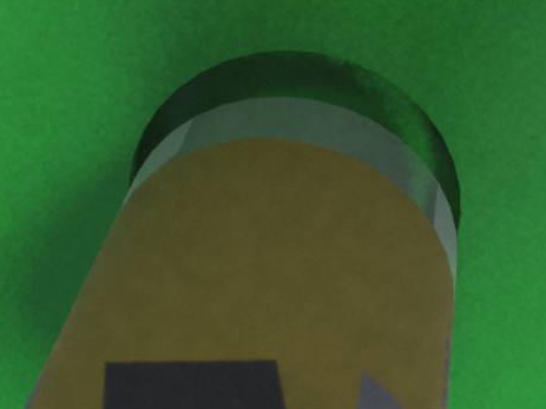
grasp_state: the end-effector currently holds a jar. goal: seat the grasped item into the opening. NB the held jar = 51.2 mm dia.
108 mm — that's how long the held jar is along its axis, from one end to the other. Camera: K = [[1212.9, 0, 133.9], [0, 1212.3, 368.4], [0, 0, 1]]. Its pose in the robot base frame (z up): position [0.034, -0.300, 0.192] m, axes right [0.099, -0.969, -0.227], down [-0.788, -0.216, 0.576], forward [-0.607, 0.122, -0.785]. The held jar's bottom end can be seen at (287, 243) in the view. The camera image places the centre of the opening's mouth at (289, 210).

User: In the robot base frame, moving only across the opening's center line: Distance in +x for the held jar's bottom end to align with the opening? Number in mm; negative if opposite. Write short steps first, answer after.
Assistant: Move right ≈ -1.0 mm, along [-0.05, -1.00, 0.00]
Move away from the camera ≈ -2.3 mm, along [-1.00, 0.05, 0.00]
x: -1.0 × -0.05 + -2.3 × -1.0 = 2.3 mm
So: +2.3

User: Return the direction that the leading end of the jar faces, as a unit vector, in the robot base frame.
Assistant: [0.05, -0.01, -1.00]

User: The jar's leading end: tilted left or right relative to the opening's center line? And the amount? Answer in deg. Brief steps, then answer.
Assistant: Leading end at (287, 243)
20 mm back along its center line: (267, 318)
If it were straight, that would be at (269, 313)
The difference has a component of 0.5 px left
At about 7.06 px/mm, that's 0.5 / 7.06 = 0.1 mm
Its back end leans asin(0.1 / 20) = 0° that way
So: 0°

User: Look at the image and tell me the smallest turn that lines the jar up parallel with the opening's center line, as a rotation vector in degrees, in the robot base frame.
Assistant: [0, 3, 0]

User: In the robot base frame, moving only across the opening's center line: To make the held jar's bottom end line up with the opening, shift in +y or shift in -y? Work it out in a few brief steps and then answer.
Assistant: Move right ≈ -1.0 mm, along [-0.05, -1.00, 0.00]
Move away from the camera ≈ -2.3 mm, along [-1.00, 0.05, 0.00]
y: -1.0 × -1.0 + -2.3 × 0.05 = 0.9 mm
So: +y

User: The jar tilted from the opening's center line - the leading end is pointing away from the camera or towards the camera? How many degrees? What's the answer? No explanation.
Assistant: 3° towards

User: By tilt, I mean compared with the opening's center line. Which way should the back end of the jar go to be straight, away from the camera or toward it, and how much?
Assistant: Toward the camera, 3 degrees.

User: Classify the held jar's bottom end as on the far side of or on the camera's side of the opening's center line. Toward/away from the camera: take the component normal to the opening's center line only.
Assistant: Far side

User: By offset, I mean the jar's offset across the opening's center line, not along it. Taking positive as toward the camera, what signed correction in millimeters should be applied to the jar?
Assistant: +2.3 mm

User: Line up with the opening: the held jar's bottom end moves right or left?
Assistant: Left
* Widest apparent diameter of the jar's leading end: 305 px
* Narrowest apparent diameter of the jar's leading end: 256 px
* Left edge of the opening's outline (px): (130, 170)
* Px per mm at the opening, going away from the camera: 5.6
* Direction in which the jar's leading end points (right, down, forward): [0.24, -0.61, 0.76]
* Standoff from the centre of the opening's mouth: 6.2 mm
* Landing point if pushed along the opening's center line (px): (292, 224)
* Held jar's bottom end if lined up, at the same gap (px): (284, 229)
